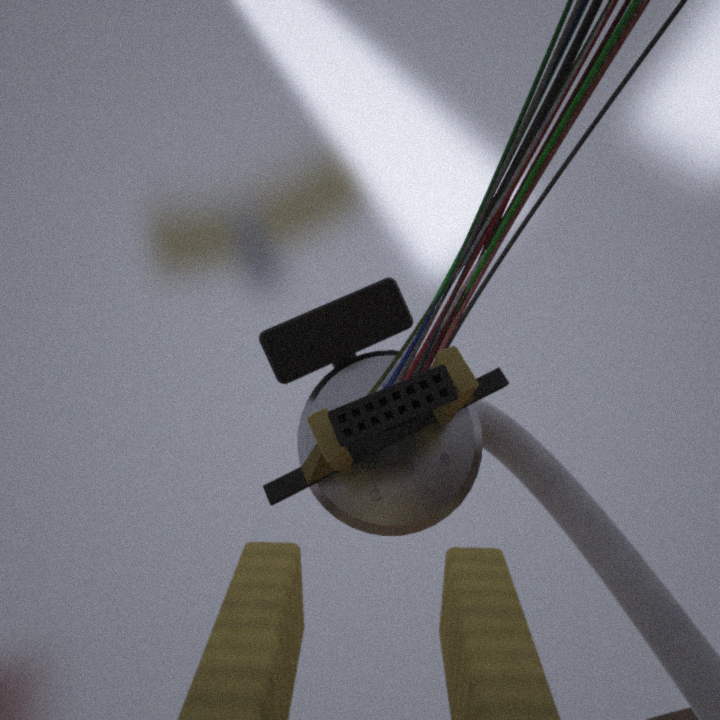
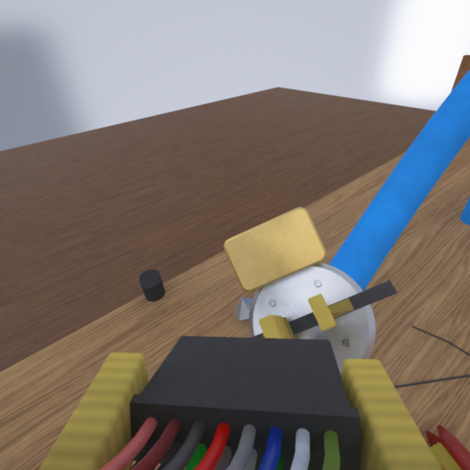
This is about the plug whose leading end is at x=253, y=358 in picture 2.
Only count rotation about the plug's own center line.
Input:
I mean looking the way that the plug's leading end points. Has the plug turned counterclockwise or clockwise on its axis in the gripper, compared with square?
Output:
counterclockwise
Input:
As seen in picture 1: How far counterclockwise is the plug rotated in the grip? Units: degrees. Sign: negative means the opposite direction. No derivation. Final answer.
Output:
-4
